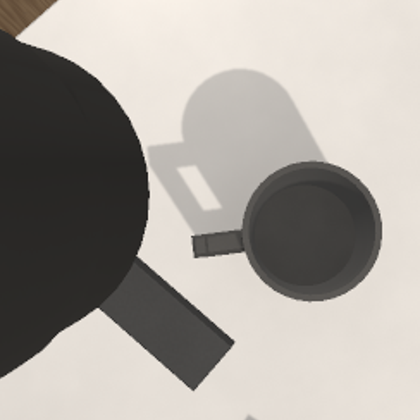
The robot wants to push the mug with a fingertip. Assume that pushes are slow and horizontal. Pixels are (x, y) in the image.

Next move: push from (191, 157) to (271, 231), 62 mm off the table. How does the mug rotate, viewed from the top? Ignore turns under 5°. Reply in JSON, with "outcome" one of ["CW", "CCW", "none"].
{"outcome": "CCW"}
